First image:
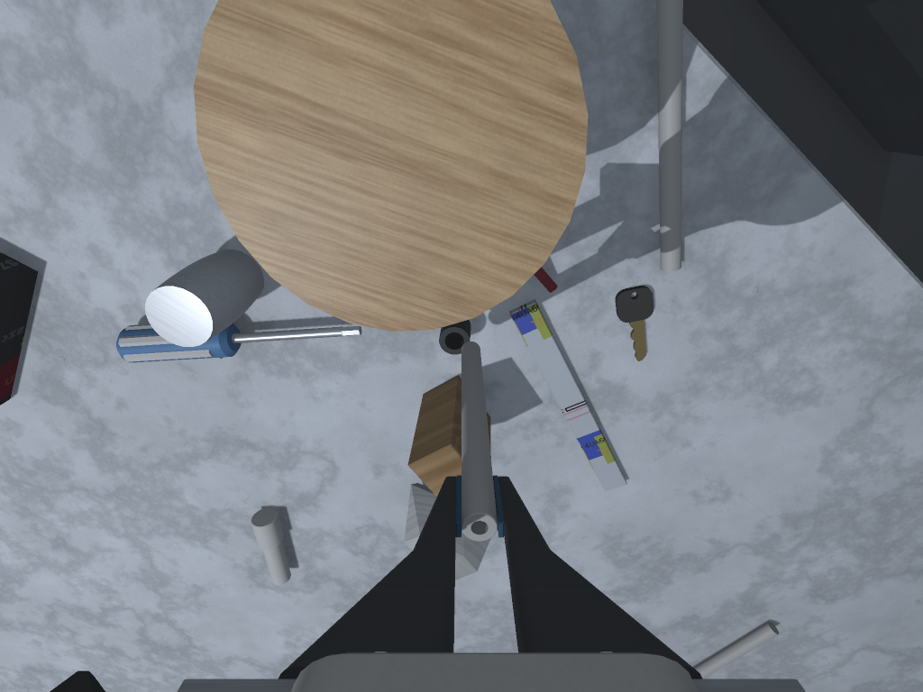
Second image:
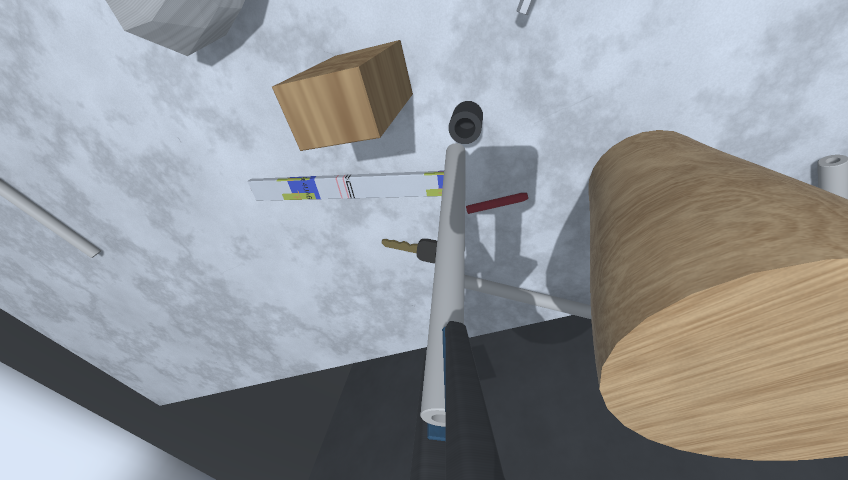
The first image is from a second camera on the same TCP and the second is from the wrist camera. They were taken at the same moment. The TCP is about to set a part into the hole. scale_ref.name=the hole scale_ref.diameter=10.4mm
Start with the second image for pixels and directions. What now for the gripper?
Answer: Tilt the part's rear end 6° left and 4° towards the camera, pivoting on its tip. Shift the part 1.4 mm right and 9.0 mm towards the camera. Then slide it straight in.
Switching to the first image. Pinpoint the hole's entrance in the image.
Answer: (454, 341)
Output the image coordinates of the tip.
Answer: (470, 350)
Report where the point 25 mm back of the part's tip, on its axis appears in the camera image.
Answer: (471, 370)
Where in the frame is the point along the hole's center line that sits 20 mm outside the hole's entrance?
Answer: (452, 359)
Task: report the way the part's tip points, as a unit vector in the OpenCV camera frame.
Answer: [0.00, -0.37, 0.93]
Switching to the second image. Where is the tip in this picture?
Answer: (455, 152)
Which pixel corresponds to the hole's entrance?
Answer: (464, 128)
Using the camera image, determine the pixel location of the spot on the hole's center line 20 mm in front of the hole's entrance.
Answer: (461, 143)
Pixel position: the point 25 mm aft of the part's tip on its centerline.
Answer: (454, 179)
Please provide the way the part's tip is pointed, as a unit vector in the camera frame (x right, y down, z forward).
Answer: [0.10, -0.67, 0.74]
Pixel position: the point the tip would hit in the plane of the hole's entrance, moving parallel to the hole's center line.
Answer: (457, 144)
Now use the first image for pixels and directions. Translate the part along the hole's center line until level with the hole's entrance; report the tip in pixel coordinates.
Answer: (471, 341)
